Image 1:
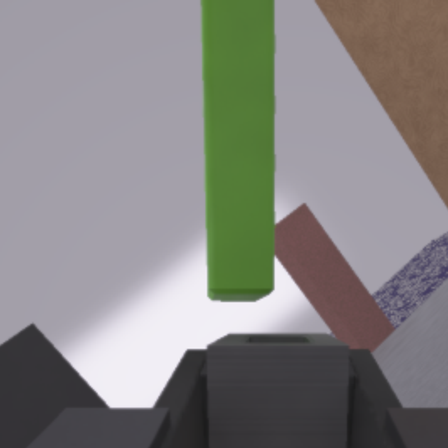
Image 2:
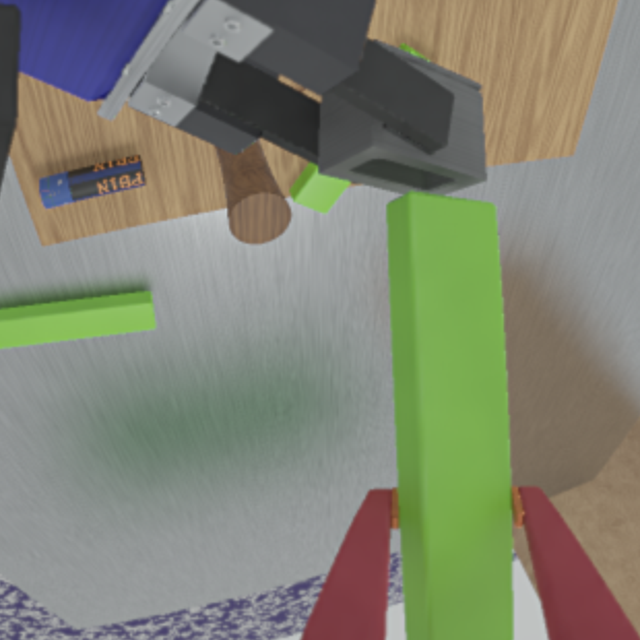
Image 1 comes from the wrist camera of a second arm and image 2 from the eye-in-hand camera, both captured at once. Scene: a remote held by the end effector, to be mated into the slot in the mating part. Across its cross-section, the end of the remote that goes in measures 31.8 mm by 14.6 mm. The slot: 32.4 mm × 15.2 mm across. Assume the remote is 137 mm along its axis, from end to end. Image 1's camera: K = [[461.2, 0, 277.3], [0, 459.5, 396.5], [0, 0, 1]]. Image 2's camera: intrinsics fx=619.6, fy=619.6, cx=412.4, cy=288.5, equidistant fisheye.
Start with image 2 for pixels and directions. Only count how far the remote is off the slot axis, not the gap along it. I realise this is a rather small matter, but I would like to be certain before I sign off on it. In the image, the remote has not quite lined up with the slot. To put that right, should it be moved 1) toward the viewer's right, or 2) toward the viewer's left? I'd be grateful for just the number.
2
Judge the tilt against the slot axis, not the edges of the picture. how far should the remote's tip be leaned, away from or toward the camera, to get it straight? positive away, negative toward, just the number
+1.6°
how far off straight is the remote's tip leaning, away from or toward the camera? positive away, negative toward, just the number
-1.6°
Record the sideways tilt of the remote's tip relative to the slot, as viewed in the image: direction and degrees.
Left, 1.8°
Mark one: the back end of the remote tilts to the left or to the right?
right
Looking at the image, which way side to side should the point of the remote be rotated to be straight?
Right
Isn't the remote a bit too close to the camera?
Yes
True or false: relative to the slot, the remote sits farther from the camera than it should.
False
